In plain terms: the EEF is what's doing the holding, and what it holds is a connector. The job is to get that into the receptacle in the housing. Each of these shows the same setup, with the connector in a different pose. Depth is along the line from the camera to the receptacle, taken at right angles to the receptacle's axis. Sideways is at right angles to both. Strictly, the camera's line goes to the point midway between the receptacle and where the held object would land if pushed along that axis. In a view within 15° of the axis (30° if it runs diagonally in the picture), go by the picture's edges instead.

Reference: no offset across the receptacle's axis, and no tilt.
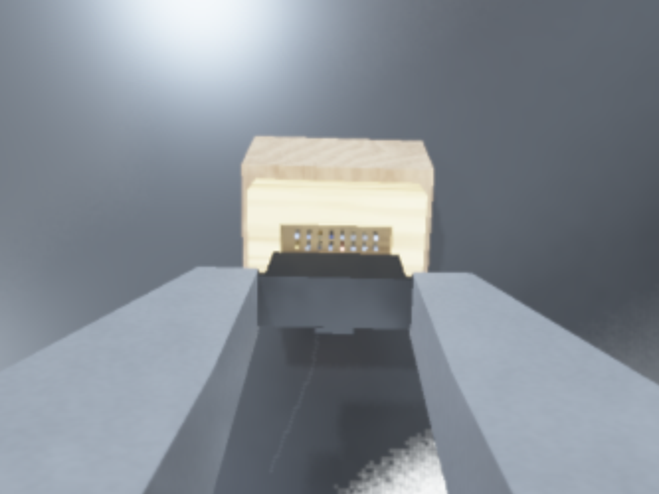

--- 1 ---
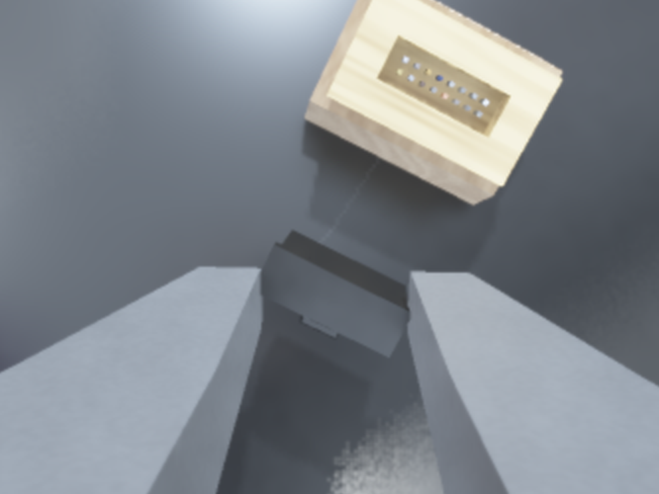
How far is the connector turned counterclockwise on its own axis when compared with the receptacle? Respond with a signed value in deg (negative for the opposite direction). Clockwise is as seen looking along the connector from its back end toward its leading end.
0.1
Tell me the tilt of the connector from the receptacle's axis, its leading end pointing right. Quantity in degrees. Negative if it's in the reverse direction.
2.3
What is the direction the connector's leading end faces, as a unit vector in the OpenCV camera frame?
[0.04, -0.25, 0.97]

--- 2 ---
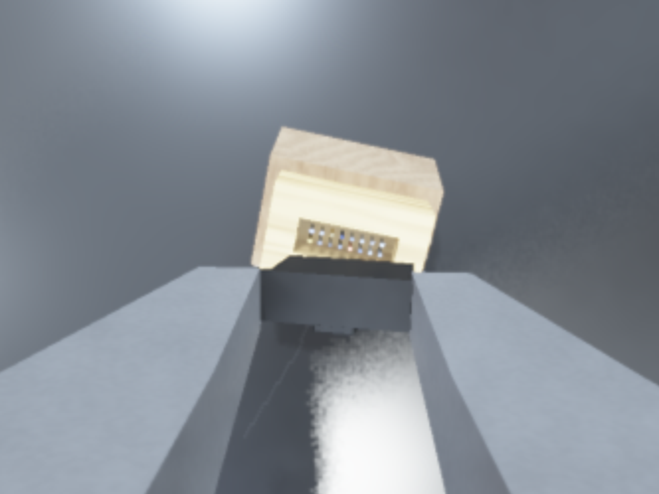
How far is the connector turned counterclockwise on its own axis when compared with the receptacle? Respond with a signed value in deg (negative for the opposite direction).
10.3
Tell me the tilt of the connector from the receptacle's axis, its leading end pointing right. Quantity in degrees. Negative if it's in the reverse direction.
9.7
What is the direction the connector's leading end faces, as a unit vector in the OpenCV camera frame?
[0.14, -0.21, 0.97]

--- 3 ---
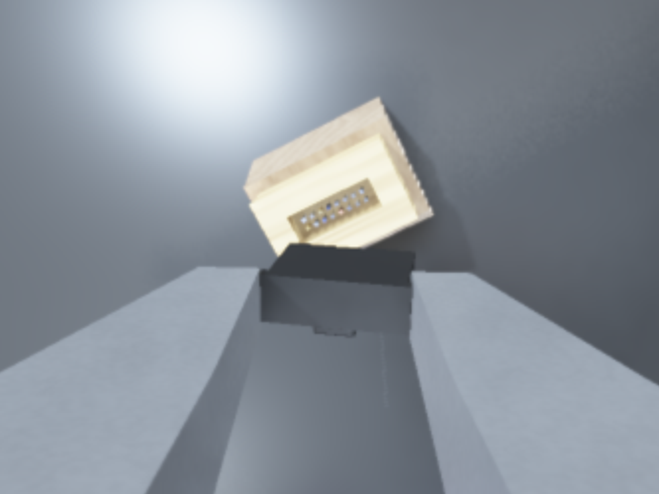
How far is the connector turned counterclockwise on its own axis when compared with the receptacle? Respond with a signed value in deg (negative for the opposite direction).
-28.5
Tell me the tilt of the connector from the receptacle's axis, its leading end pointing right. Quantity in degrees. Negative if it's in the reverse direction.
8.0
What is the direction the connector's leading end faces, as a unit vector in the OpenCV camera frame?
[0.15, -0.38, 0.91]

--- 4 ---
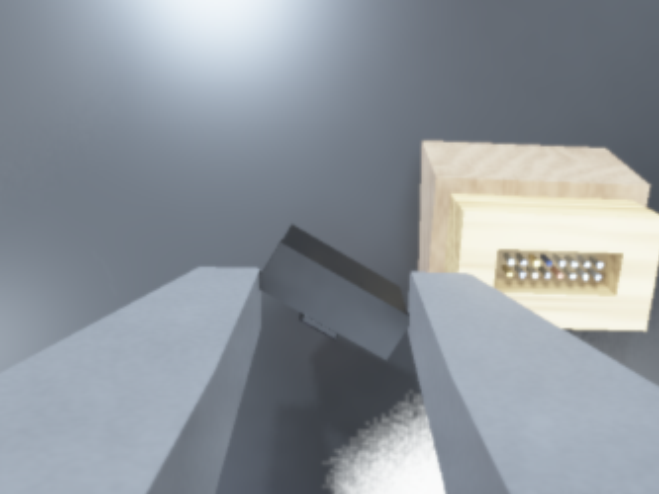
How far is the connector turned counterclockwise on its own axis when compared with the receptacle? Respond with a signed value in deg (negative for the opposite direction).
-29.0
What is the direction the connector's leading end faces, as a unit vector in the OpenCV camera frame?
[-0.03, -0.29, 0.96]

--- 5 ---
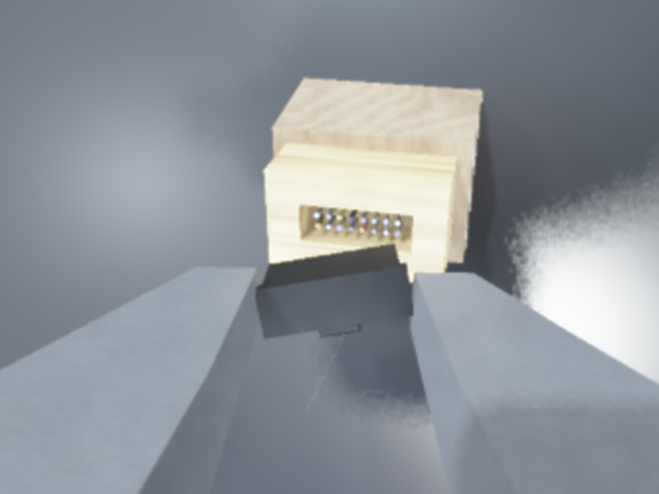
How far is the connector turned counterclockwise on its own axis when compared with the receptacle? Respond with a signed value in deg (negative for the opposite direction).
10.8
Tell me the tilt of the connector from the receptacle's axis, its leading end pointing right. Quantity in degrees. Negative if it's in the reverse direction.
-6.3
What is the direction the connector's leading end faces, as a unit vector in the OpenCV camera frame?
[-0.03, -0.29, 0.96]

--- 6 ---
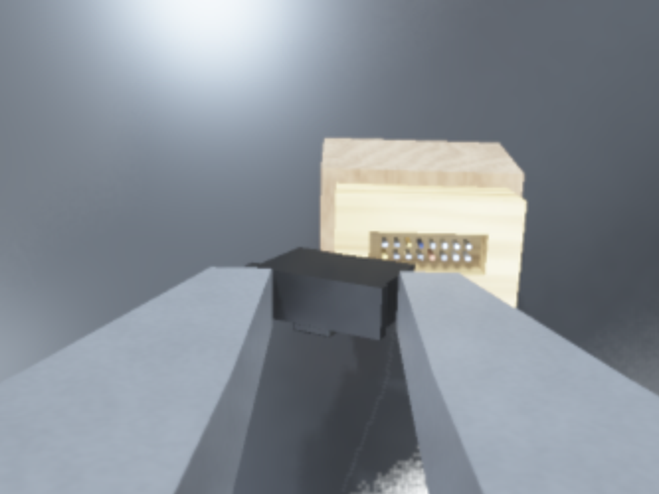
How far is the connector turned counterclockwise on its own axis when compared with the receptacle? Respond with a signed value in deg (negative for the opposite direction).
0.0
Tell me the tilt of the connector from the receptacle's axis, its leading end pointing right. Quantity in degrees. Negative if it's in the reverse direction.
25.2
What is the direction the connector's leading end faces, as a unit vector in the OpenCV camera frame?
[0.41, -0.25, 0.88]

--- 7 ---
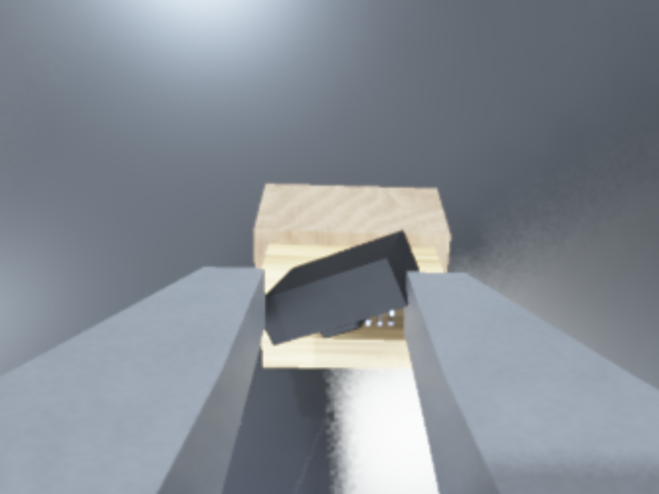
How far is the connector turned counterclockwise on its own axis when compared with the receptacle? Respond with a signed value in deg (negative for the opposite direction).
25.5
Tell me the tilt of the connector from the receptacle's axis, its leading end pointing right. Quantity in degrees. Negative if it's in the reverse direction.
15.9
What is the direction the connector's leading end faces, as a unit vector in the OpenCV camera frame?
[0.25, -0.36, 0.90]
